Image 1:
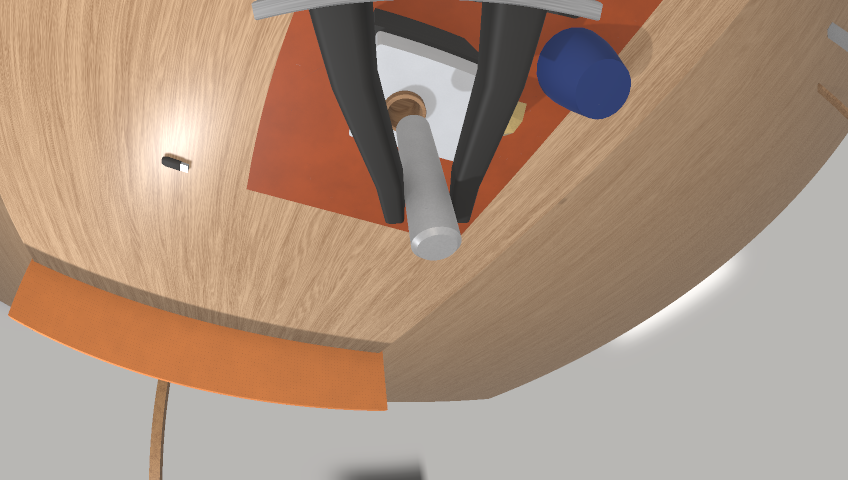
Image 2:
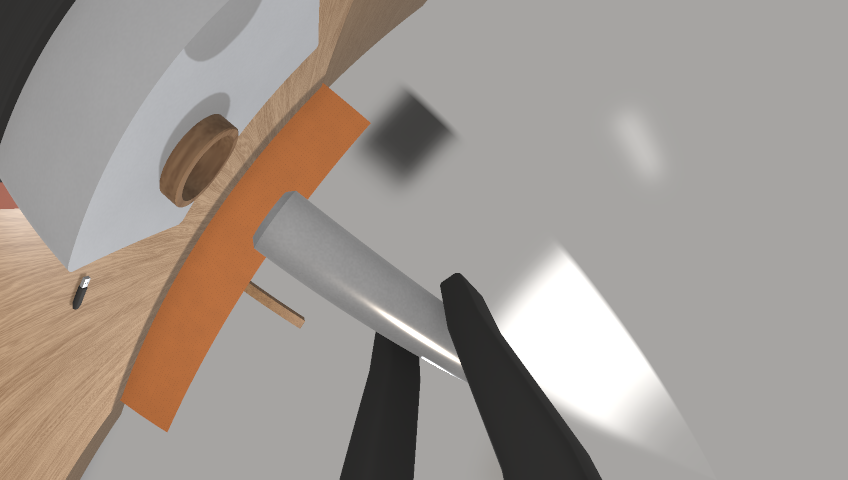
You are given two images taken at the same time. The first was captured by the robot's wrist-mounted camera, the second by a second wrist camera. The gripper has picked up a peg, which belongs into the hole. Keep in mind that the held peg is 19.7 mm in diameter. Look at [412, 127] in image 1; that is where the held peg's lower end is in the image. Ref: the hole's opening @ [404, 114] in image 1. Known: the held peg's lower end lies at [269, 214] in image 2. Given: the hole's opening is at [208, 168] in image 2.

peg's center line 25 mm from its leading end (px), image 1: [417, 151]
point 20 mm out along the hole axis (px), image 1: [407, 129]
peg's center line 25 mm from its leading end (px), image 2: [339, 267]
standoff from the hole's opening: 23.6 mm
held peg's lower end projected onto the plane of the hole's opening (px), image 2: [206, 163]
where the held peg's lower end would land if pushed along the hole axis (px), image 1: [408, 110]
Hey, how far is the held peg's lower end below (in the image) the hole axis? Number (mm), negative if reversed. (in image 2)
-0.7
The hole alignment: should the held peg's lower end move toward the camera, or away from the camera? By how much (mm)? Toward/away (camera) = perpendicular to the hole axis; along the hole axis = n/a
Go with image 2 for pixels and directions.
3.9 mm away
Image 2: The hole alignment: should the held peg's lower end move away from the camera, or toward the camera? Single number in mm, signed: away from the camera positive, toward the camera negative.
3.9
